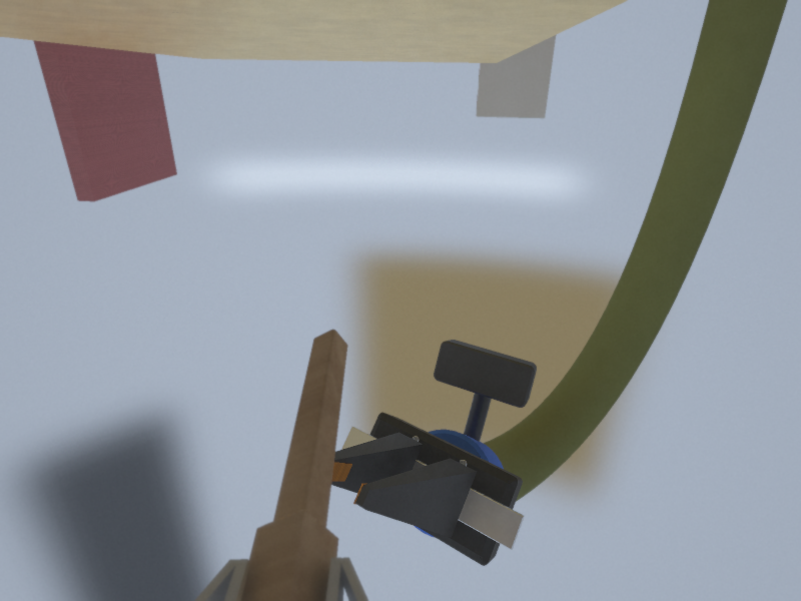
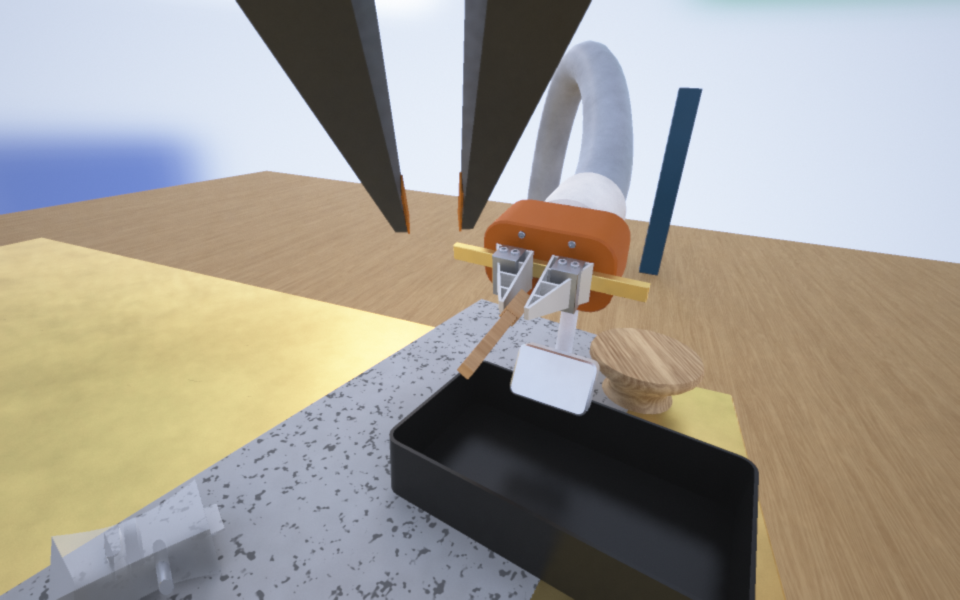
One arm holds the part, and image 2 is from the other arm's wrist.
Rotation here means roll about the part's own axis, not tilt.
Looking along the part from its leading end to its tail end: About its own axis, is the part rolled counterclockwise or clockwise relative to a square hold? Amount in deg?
clockwise, 31°

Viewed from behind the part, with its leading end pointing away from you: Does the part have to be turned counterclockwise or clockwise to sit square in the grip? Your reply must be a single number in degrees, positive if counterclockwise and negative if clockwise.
-31

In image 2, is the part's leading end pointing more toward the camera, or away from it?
toward

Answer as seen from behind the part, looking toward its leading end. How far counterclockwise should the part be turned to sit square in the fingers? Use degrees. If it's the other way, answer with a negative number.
-31

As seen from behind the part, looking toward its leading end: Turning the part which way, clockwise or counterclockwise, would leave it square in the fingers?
clockwise
